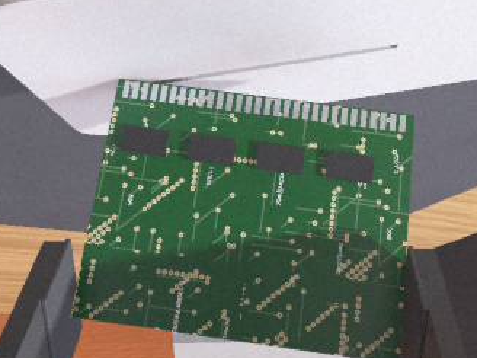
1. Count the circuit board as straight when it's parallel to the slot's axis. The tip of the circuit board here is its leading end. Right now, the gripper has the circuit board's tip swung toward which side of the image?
Right

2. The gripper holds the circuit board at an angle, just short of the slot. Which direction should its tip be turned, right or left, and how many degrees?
Left, 16 degrees

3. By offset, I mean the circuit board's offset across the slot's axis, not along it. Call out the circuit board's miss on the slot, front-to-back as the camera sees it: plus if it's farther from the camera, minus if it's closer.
-7.0 mm
